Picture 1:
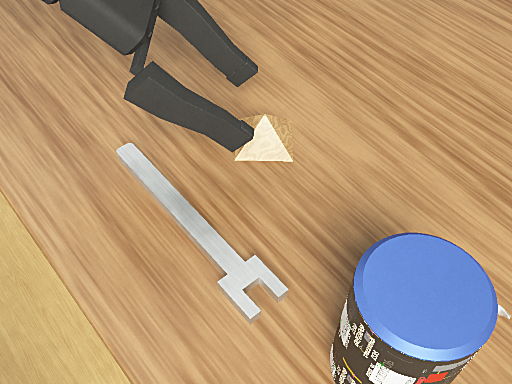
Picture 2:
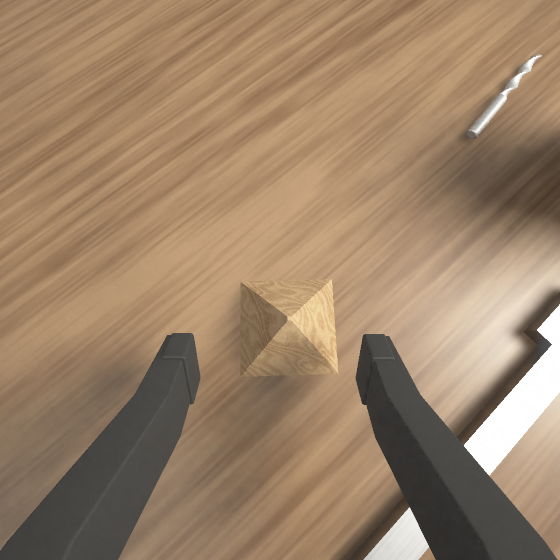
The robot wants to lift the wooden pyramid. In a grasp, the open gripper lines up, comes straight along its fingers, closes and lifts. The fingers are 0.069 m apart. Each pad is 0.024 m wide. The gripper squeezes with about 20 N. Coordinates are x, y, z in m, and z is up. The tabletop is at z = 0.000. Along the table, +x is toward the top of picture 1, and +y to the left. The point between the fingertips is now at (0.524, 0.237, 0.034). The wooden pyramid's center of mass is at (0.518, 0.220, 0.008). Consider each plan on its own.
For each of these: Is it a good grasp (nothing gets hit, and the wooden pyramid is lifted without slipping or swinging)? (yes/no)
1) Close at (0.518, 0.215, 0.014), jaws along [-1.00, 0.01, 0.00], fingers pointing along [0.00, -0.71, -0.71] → no
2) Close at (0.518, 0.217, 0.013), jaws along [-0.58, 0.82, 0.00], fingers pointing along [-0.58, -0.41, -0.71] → no
